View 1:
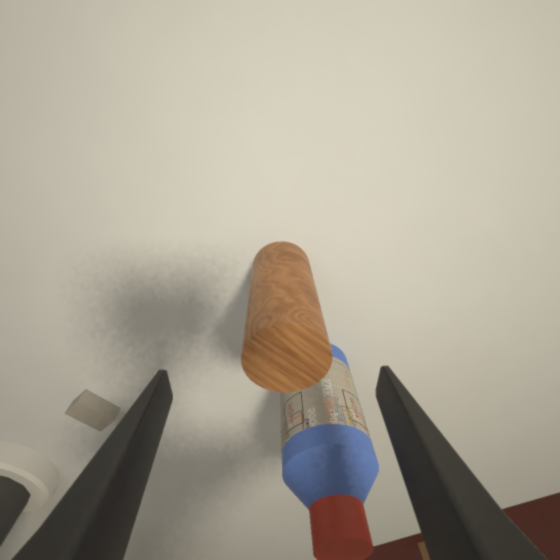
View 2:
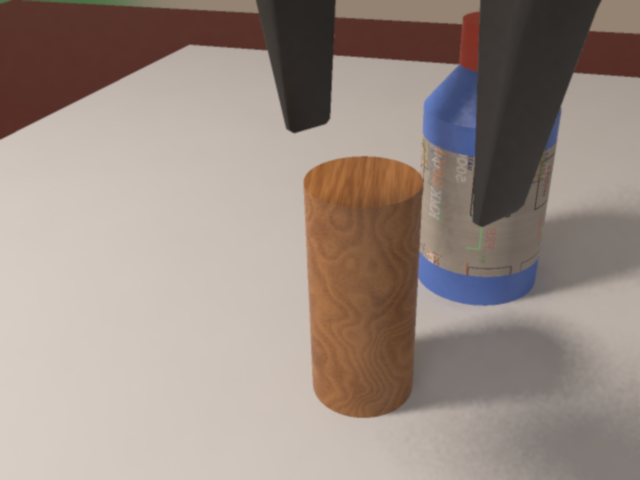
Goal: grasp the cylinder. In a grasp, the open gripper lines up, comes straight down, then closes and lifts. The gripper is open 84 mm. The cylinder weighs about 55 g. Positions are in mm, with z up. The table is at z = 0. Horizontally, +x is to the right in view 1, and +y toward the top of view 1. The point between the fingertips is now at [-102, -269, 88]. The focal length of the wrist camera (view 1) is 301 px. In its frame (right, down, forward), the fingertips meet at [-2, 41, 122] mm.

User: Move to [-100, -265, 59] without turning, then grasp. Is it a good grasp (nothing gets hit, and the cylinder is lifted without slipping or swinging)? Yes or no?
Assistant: Yes

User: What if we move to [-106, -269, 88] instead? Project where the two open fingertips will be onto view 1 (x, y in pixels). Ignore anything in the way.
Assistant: [160, 383] and [368, 379]

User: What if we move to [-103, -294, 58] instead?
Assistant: [193, 372] and [351, 369]
